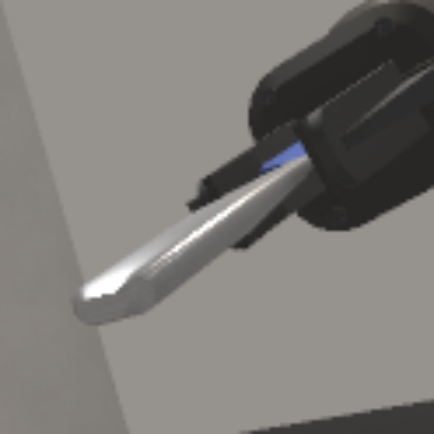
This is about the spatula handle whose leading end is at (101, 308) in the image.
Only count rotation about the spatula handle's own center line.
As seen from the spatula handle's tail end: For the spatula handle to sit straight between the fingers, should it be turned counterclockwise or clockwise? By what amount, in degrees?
clockwise, 13°
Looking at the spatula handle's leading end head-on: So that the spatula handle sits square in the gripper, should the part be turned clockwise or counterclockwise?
counterclockwise
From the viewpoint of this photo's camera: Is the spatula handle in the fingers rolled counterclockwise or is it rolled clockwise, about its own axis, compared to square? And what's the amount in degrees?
clockwise, 13°
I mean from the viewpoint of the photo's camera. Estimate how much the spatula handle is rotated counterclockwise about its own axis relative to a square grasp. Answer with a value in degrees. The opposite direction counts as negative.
-13
